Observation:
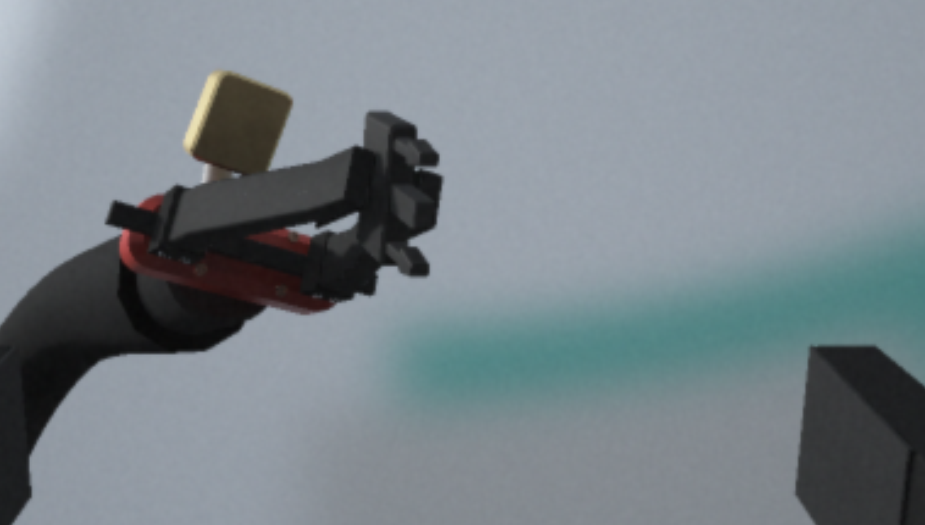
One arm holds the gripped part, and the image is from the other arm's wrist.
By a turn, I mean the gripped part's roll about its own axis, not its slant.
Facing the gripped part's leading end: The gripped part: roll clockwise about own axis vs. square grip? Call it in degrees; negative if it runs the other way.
-18.7
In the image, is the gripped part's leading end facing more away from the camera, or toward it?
toward
